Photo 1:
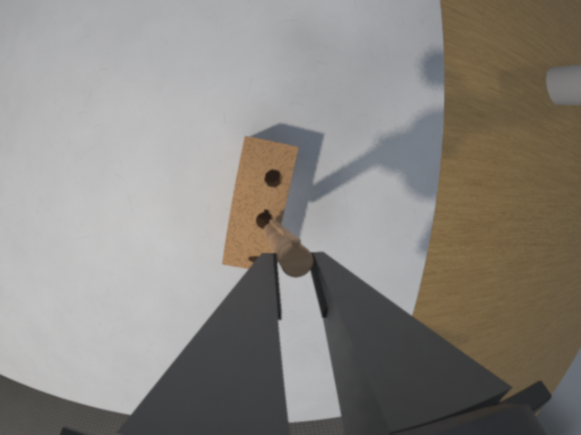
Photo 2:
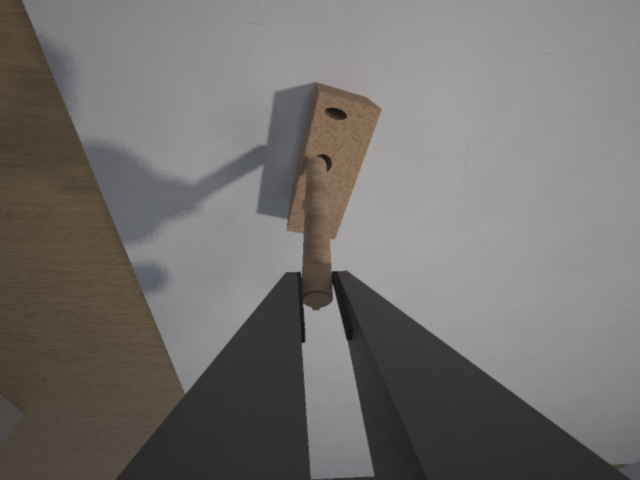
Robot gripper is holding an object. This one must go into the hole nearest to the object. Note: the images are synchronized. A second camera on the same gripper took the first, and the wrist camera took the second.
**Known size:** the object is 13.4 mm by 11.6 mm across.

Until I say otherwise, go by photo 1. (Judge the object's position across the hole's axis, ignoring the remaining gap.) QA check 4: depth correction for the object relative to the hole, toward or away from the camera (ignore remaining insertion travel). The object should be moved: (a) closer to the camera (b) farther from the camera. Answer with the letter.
a

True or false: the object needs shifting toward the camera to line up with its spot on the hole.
True

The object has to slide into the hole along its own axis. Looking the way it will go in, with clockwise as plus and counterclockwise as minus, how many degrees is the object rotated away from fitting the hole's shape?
-12°

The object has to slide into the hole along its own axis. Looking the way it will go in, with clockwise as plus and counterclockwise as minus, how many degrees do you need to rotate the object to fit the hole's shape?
+12°

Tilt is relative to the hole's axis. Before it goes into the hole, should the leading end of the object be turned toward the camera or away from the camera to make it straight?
toward

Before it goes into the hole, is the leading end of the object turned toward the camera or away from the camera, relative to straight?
away

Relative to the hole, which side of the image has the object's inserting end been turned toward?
Left

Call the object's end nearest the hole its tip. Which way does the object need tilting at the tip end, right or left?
Right

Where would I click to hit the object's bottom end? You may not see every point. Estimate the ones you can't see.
(272, 231)

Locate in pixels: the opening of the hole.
(264, 220)

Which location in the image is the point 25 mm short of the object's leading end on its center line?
(276, 236)

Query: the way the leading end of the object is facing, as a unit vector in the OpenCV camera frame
[-0.18, -0.08, 0.98]

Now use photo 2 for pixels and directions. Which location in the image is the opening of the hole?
(322, 164)

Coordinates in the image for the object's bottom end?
(316, 165)

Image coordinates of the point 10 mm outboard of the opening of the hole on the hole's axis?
(323, 169)

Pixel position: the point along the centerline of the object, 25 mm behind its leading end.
(316, 190)

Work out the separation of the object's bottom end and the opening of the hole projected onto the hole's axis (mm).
13.2

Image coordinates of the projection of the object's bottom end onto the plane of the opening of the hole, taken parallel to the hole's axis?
(315, 157)

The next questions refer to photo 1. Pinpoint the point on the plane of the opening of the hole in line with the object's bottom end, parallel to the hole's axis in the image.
(271, 225)
